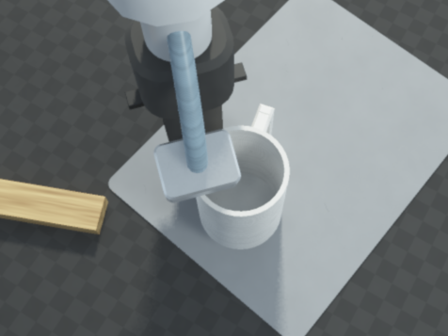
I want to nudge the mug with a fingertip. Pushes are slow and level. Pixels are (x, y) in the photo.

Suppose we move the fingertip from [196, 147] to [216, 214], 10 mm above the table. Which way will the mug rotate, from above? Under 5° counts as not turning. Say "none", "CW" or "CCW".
CCW
